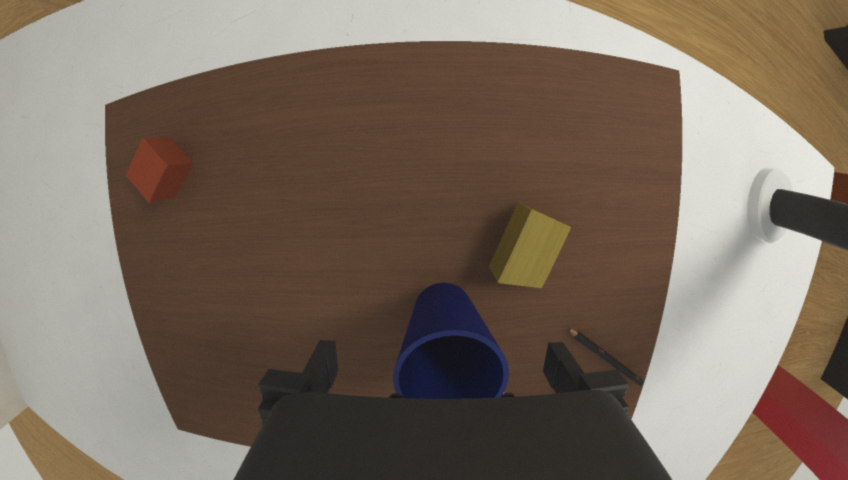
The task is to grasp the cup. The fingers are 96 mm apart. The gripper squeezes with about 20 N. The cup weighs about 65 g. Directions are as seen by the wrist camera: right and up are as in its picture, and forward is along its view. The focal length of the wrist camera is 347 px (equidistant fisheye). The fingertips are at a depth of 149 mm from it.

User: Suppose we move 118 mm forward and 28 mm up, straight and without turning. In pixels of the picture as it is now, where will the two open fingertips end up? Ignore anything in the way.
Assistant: (373, 271) and (496, 273)

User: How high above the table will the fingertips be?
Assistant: 23 mm

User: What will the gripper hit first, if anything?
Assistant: The cup

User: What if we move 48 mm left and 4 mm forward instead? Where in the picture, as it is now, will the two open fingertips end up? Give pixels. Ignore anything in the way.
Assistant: (248, 345) and (443, 358)

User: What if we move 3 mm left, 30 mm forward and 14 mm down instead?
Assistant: (346, 361) and (520, 363)

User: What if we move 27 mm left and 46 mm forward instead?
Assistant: (312, 327) and (475, 333)

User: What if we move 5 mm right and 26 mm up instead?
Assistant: (345, 299) and (558, 301)
